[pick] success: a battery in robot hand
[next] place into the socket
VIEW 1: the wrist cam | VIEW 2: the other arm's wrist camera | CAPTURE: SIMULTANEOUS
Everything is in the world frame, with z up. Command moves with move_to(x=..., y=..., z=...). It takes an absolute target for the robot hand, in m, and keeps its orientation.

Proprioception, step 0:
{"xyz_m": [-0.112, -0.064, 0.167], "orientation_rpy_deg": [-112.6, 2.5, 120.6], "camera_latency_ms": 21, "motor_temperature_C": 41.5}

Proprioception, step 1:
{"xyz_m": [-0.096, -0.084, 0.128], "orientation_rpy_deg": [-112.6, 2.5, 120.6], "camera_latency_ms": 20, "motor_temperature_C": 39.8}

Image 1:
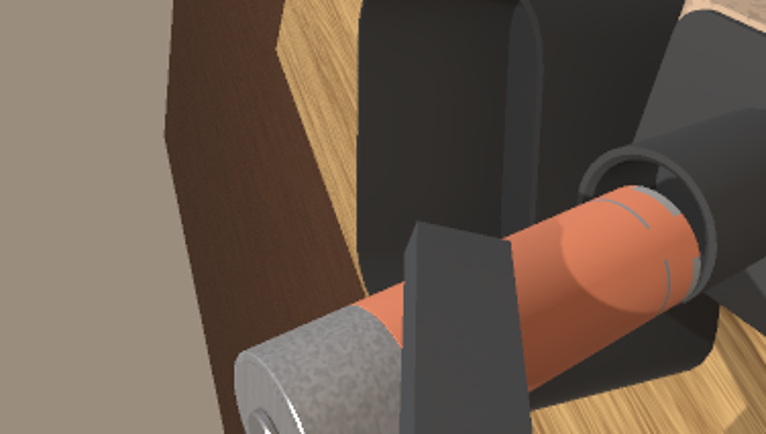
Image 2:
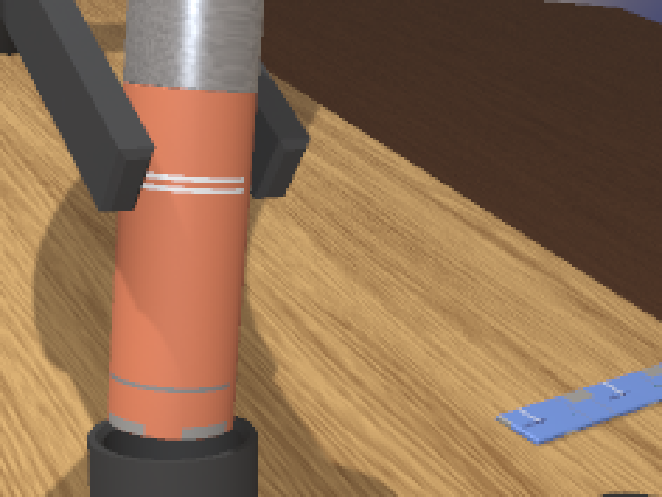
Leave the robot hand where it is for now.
move_to(x=-0.096, y=-0.084, z=0.128)
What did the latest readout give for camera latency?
20 ms
